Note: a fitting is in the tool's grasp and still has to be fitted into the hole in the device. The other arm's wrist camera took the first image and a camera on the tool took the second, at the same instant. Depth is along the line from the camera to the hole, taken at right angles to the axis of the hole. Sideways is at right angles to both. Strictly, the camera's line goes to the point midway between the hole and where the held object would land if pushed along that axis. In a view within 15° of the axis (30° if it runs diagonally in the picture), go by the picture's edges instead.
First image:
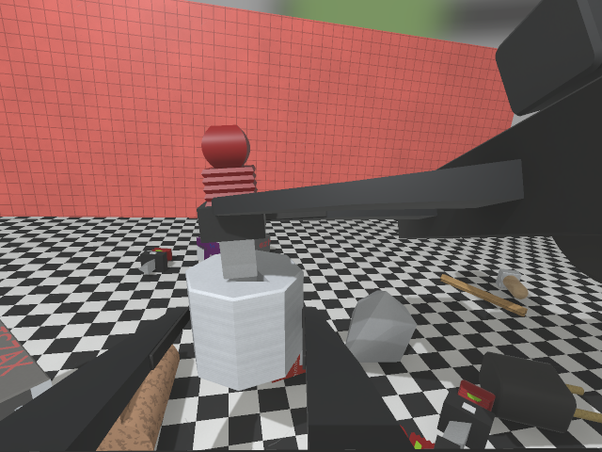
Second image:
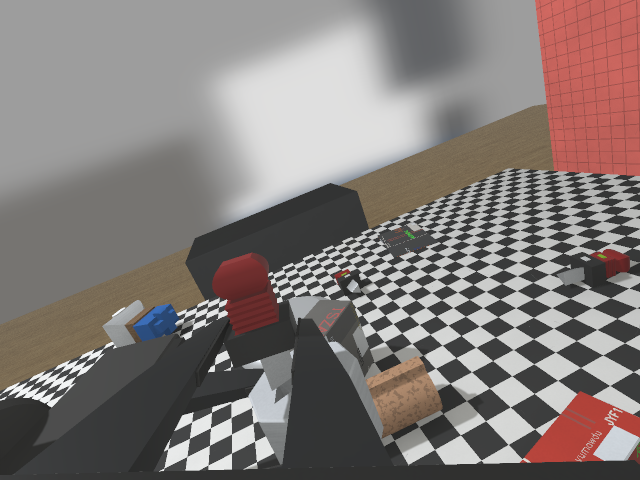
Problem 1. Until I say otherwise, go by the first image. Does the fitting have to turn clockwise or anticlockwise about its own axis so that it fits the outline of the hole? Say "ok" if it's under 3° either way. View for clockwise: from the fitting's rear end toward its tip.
Clockwise
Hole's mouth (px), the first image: (253, 277)
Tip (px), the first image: (241, 274)
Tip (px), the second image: (280, 379)
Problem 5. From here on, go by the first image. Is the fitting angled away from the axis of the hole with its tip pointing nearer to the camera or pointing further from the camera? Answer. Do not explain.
Nearer
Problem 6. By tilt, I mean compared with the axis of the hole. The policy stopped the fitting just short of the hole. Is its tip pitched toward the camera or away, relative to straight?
Its tip is pitched toward the camera.
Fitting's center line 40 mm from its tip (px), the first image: (228, 145)
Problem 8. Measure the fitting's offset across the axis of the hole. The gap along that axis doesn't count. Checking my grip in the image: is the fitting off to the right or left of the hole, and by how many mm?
Left, 3.9 mm
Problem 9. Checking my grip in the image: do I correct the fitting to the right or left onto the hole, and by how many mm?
Right, 3.9 mm
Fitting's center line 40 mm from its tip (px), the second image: (241, 274)
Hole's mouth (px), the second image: (284, 389)
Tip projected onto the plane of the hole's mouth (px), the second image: (282, 383)
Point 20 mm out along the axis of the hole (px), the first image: (251, 218)
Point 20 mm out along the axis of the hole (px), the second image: (261, 340)
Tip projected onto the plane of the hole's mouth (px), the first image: (241, 278)
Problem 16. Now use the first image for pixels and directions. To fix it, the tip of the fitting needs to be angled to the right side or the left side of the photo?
It needs to be angled to the left side.
